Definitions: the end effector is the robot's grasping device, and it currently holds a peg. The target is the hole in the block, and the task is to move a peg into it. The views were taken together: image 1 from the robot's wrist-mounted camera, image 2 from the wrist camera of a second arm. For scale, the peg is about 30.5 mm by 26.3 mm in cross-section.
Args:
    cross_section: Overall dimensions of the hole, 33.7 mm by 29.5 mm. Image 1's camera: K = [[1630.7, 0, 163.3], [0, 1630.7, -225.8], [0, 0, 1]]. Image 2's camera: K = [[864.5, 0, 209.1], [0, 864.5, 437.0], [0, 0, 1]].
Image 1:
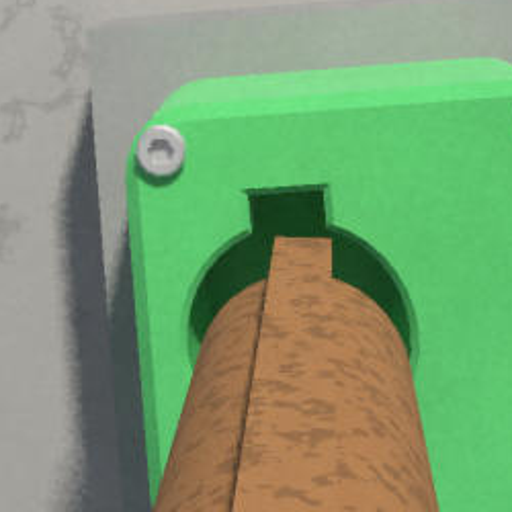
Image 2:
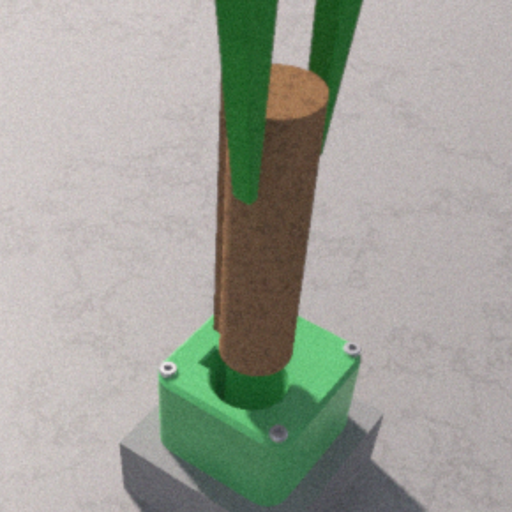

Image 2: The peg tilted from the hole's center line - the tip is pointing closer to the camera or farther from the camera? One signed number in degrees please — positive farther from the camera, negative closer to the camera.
0.5
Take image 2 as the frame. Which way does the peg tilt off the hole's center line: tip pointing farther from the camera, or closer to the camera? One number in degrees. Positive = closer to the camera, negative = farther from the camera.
-0.5
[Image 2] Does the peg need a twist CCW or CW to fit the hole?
It needs a 5.2° twist CCW.
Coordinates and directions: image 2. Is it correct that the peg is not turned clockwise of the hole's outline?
No
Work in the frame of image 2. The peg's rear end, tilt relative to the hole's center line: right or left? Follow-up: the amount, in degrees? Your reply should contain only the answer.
0.3° left
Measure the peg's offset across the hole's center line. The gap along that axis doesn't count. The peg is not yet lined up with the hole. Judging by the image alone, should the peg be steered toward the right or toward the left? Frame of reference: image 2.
Toward the left
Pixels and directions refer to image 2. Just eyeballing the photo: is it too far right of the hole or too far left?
It's too far right.
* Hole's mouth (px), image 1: [298, 340]
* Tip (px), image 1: [303, 383]
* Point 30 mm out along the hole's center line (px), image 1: [297, 407]
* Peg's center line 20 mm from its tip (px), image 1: [300, 434]
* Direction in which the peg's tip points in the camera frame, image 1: [0.10, 0.09, 0.99]
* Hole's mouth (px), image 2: [249, 377]
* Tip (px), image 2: [256, 348]
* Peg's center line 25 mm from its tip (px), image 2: [260, 296]
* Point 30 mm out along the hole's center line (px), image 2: [255, 319]
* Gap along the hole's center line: 16 mm
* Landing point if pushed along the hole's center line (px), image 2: [253, 378]
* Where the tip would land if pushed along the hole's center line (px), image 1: [303, 349]
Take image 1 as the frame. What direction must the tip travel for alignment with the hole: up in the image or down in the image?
Up
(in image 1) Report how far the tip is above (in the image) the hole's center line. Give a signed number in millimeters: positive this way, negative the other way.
-1
